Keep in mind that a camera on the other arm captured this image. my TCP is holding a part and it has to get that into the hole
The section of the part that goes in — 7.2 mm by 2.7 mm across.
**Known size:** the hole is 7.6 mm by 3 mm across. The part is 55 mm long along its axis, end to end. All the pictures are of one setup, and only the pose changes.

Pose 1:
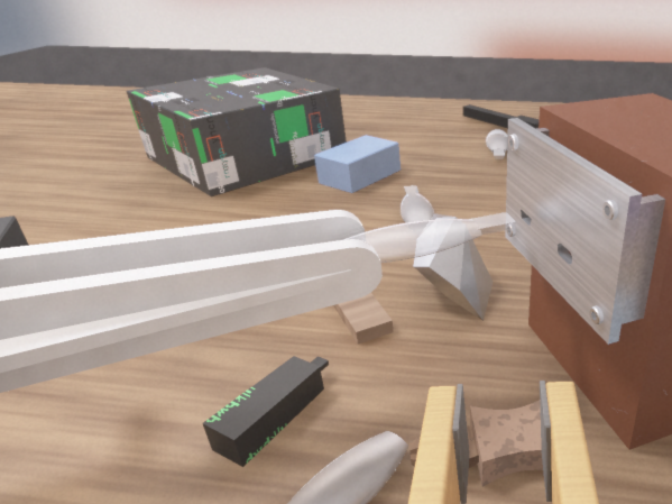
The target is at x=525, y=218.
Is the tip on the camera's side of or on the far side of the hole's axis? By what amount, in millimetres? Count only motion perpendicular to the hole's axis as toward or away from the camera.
0 mm
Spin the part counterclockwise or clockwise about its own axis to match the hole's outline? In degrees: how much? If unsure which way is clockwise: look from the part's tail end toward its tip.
0.0°
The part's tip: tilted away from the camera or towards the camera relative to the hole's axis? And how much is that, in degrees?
0.0°
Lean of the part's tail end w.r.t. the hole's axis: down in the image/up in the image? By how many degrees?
0.0°

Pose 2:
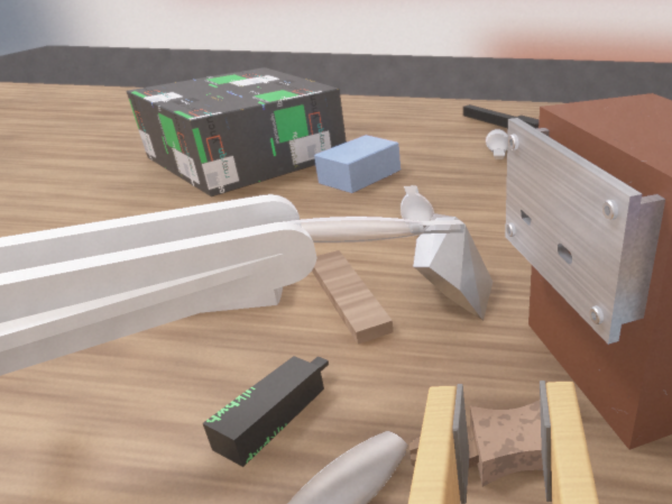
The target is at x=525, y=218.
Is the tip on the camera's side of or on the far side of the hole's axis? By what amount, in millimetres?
4 mm to the camera's side
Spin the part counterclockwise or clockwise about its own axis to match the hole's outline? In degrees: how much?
16.5° clockwise
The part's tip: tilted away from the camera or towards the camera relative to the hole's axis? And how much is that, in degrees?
6.8° towards
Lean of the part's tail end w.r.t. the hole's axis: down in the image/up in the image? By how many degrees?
8.8° up

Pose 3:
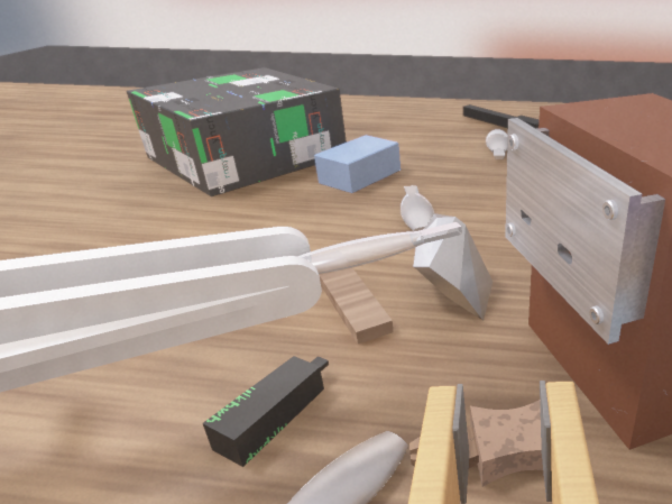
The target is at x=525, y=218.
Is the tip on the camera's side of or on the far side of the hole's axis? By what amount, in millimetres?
2 mm to the far side
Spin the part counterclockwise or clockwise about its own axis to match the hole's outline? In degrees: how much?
15.7° clockwise
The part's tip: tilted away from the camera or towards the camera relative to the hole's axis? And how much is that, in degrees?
7.8° towards
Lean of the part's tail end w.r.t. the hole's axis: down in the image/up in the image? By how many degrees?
2.8° down

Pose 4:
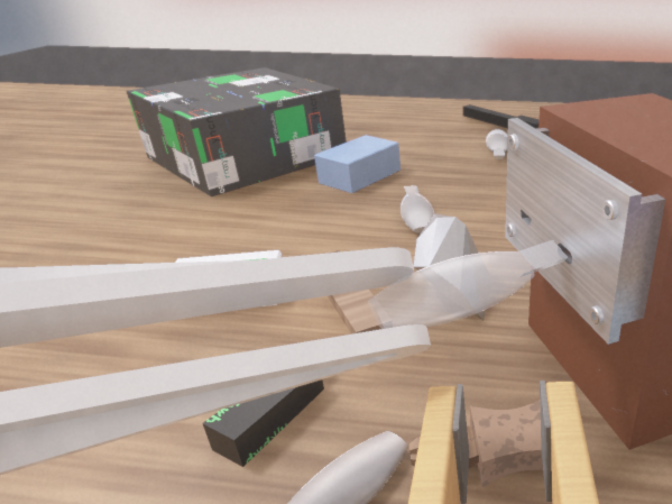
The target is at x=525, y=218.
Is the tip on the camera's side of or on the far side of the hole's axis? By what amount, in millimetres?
20 mm to the camera's side
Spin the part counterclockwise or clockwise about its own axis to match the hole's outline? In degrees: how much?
19.2° counterclockwise
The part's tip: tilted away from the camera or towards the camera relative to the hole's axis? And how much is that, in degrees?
8.5° away
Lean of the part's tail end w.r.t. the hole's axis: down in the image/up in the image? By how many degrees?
5.5° down

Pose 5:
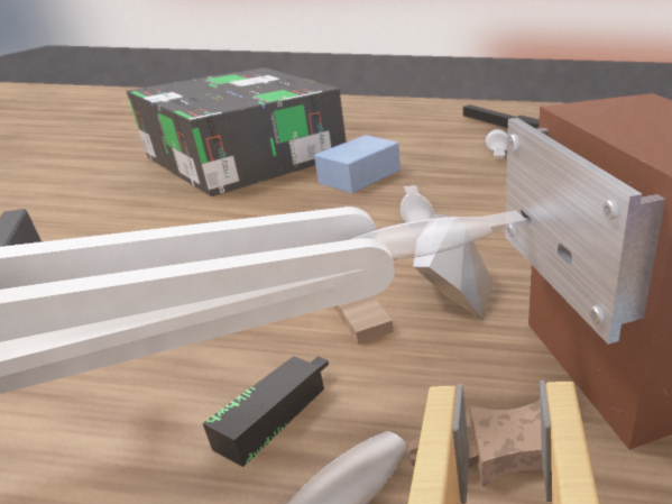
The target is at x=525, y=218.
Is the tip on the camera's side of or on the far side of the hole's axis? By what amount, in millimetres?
0 mm
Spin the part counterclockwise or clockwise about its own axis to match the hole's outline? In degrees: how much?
0.0°
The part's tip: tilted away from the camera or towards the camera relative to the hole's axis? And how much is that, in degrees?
0.0°
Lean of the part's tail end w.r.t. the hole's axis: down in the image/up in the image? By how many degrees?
0.0°

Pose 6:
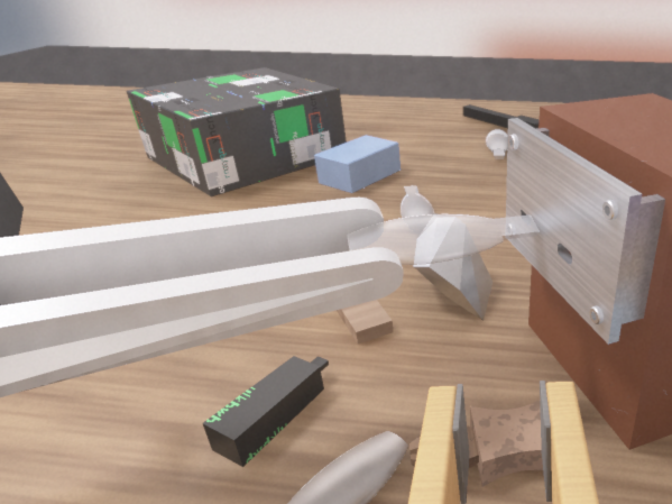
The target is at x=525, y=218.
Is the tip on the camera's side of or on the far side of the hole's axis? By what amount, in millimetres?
6 mm to the camera's side
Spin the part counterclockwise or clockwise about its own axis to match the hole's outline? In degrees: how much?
19.0° counterclockwise
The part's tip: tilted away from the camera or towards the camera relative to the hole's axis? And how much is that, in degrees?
0.0°
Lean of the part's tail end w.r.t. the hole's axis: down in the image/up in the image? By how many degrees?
4.0° up

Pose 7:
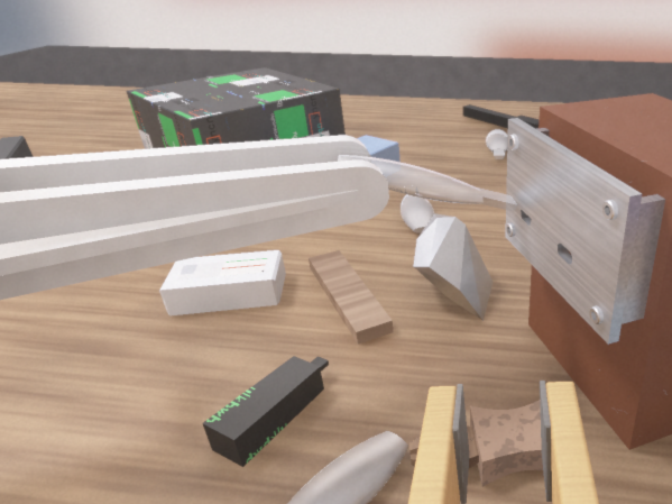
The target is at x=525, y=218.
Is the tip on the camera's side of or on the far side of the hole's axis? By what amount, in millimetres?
4 mm to the far side
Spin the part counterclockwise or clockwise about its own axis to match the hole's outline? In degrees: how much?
2.3° counterclockwise
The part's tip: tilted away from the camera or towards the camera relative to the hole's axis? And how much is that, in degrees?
3.0° away
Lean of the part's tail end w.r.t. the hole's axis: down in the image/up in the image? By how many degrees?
21.2° up

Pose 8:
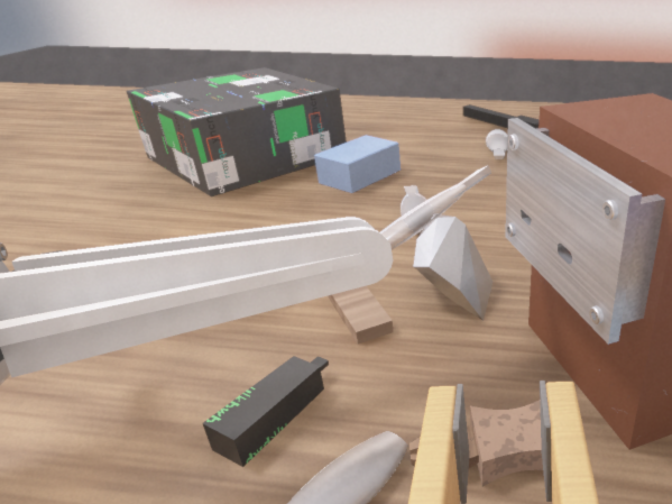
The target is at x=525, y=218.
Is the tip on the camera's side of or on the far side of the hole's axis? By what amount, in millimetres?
16 mm to the far side
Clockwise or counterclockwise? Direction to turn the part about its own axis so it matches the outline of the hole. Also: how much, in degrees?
28.3° clockwise
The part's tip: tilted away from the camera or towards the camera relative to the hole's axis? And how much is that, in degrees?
10.8° away
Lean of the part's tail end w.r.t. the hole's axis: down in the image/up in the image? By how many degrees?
22.9° down
